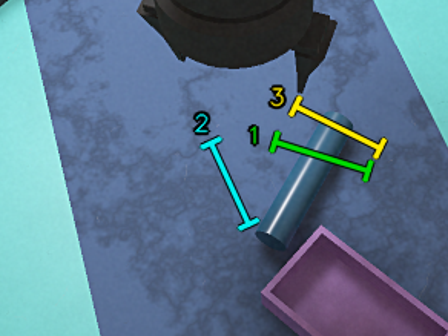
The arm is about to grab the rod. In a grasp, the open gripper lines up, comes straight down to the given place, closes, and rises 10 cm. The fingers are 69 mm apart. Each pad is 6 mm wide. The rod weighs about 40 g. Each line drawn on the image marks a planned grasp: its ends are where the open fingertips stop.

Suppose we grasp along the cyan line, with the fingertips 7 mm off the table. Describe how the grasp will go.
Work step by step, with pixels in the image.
Open fingertips: [211, 143] and [248, 224]
Way in: clear.
Between the pads: nothing. They close 10 mm to the side of it.
Answer: The fingers miss it, and close on air.
